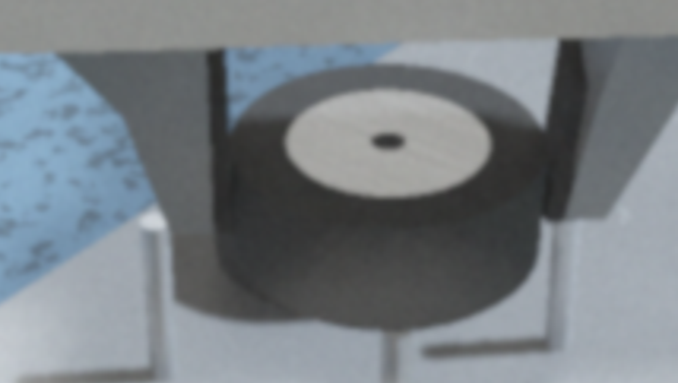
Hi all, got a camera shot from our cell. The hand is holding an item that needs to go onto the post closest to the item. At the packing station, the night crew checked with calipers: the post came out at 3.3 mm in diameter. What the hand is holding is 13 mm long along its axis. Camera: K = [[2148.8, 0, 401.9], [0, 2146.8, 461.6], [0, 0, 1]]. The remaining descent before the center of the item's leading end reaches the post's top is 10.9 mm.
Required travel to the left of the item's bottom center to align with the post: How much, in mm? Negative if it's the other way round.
-1.2

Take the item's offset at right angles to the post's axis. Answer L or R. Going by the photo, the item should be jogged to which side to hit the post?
R

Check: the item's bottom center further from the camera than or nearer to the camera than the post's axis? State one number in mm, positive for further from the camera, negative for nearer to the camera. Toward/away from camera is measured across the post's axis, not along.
-0.4

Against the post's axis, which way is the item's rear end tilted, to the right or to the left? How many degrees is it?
0.0 degrees
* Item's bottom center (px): [386, 246]
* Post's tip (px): [396, 329]
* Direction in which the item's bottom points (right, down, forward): [-0.02, 0.77, 0.64]
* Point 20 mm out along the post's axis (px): [399, 169]
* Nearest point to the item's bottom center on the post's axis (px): [398, 244]
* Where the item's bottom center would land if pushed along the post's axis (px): [385, 331]
